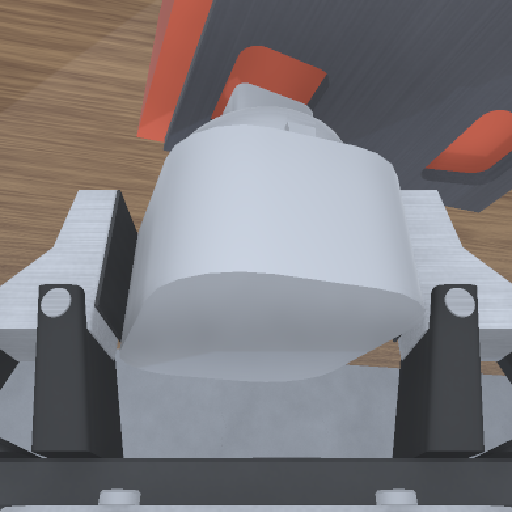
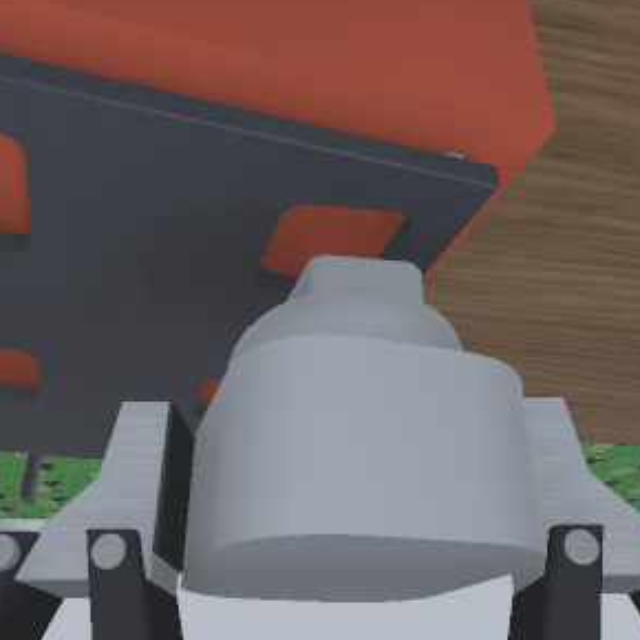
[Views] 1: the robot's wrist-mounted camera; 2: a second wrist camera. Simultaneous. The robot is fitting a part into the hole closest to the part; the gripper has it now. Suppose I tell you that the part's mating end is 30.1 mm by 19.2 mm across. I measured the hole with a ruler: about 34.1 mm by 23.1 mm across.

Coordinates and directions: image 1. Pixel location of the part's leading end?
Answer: (256, 129)

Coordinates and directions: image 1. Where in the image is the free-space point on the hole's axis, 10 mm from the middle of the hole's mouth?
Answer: (268, 135)

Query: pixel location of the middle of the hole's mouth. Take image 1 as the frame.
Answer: (267, 102)

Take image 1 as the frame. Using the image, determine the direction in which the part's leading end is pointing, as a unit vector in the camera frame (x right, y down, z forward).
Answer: [0.00, -0.78, 0.62]

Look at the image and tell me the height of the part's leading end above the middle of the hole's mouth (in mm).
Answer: 8.4 mm

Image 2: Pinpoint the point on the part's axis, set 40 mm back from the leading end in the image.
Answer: (345, 523)

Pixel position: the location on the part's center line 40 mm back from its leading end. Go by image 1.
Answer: (256, 298)

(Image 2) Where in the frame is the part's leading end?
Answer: (342, 296)

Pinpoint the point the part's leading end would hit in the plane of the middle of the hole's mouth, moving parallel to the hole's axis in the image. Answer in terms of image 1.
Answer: (256, 102)

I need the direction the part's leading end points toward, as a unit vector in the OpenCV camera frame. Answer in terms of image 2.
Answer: [0.00, -0.86, 0.51]

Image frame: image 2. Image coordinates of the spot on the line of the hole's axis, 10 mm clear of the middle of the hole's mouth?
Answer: (327, 304)

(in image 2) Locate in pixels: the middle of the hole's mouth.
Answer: (327, 257)

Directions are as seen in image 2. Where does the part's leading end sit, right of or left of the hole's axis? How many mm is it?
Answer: right, 2.7 mm

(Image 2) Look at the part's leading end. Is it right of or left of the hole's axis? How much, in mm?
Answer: right, 2.7 mm

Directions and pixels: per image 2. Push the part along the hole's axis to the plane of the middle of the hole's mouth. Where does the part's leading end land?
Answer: (341, 257)
